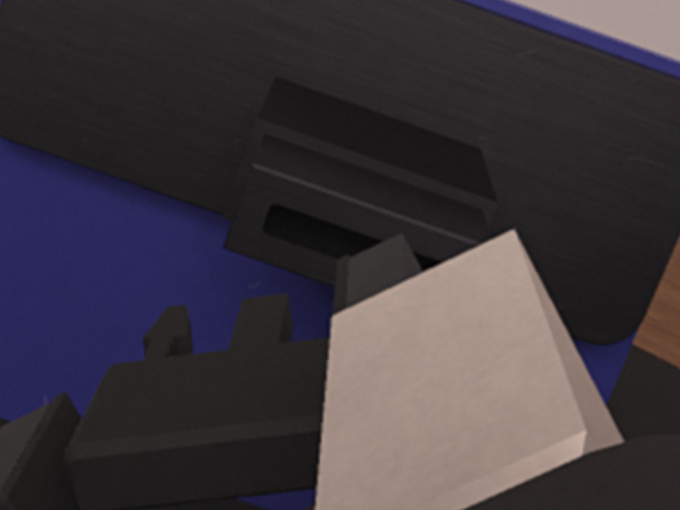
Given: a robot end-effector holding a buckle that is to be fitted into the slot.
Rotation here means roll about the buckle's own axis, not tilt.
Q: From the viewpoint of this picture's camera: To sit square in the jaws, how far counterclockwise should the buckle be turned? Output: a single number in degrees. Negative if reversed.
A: +19

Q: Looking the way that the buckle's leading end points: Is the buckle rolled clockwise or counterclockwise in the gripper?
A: clockwise

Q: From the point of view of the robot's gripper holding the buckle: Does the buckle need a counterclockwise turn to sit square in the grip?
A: yes
